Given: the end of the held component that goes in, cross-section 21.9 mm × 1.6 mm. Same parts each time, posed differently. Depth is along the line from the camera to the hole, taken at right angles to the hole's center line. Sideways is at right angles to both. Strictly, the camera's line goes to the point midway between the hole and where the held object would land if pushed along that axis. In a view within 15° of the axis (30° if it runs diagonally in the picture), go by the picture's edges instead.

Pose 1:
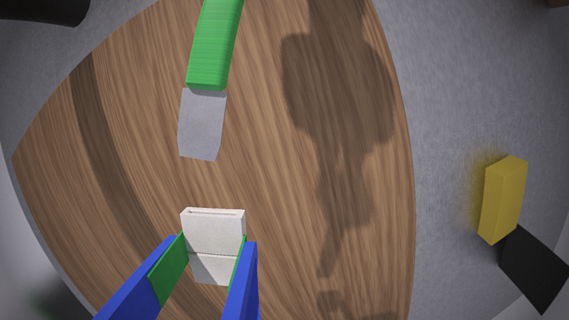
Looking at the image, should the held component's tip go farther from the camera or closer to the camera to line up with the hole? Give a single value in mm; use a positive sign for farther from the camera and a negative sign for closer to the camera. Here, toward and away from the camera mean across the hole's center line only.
-8.2
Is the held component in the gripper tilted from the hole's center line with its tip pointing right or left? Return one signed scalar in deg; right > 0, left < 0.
-8.3
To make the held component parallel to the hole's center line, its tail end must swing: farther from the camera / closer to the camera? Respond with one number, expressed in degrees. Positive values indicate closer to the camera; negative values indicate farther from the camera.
-3.9
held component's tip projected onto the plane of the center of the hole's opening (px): [201, 206]

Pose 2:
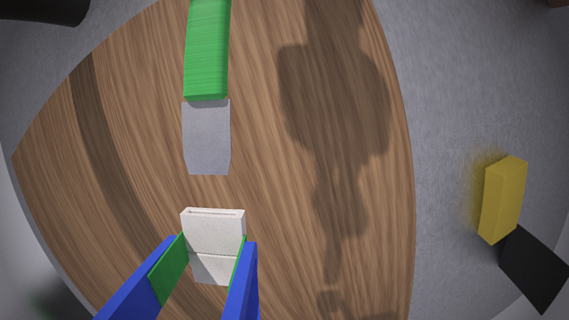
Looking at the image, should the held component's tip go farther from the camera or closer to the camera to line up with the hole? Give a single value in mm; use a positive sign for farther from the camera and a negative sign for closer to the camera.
0.0
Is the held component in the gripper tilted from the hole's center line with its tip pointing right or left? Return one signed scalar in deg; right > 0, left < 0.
0.0
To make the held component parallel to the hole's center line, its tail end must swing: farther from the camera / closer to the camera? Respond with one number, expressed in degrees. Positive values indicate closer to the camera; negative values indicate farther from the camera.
0.0
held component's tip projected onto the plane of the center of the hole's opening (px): [211, 212]

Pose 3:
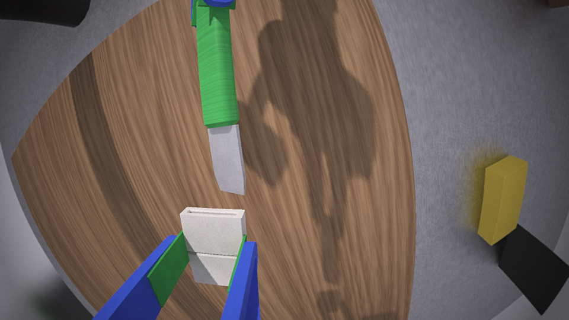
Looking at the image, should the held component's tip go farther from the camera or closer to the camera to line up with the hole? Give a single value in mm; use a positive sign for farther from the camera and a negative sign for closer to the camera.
-7.2
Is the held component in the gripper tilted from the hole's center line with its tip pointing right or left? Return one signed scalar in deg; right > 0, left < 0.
6.2
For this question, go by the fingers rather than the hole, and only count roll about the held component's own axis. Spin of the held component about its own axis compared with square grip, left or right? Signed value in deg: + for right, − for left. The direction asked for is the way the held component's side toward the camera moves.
22.1
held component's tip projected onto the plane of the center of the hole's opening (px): [232, 204]

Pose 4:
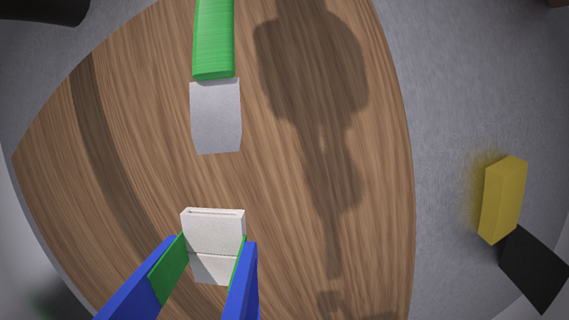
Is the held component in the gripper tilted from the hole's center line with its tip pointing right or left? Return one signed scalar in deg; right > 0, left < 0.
2.1
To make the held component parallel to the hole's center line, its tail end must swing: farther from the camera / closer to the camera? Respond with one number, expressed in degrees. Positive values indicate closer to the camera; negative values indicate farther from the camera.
6.9
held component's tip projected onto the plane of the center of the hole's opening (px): [222, 212]

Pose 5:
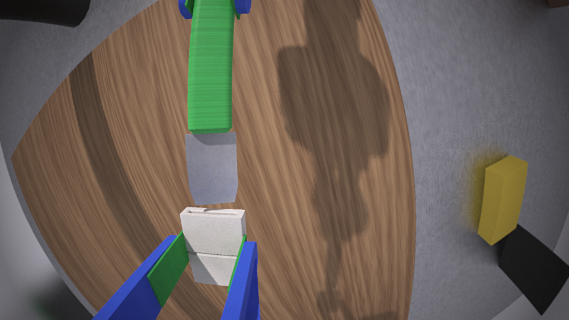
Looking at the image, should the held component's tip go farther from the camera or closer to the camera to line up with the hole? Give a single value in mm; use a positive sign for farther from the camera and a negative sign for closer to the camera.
-0.4
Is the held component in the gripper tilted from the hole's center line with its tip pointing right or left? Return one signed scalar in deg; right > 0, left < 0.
0.0
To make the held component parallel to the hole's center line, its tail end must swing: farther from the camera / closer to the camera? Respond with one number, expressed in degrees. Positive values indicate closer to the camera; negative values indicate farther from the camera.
0.0
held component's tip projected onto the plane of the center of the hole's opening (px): [216, 211]

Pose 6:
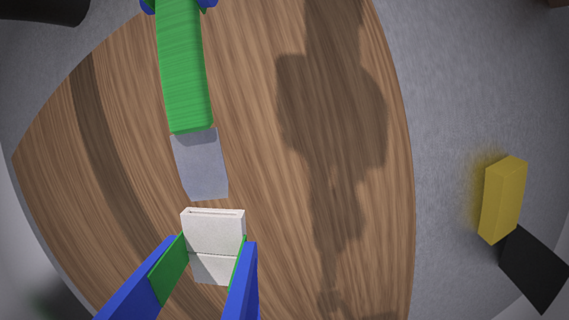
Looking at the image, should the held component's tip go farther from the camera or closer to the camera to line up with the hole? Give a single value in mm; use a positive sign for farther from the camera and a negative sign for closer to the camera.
-2.0
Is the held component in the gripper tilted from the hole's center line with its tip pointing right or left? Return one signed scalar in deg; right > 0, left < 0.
9.3
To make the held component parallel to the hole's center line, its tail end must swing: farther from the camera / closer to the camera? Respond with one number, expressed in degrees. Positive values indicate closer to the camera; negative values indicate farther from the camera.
-4.9
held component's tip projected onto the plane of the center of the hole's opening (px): [210, 210]

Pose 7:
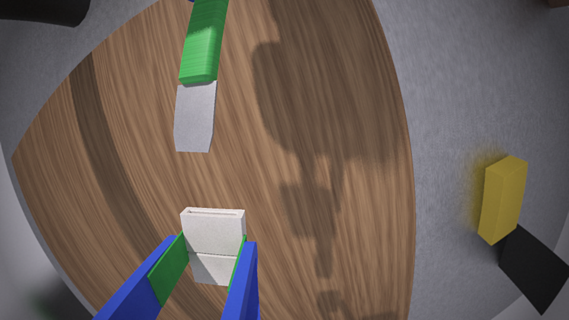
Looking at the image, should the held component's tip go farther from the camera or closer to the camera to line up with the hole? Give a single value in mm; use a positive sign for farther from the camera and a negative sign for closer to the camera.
-6.1
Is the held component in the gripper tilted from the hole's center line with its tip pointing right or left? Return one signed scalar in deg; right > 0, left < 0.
-5.4
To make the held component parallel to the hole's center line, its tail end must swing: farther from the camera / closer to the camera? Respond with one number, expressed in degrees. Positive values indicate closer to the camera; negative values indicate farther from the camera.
7.0
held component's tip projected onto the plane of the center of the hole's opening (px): [197, 208]

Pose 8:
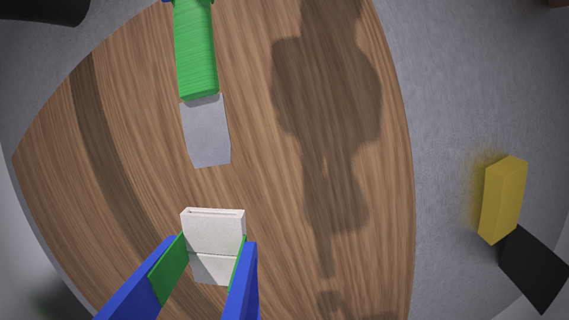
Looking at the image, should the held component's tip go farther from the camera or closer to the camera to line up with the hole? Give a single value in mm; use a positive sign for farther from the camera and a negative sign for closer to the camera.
-6.8
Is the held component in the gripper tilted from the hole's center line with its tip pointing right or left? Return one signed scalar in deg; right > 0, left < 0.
8.4
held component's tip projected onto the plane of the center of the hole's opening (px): [215, 206]
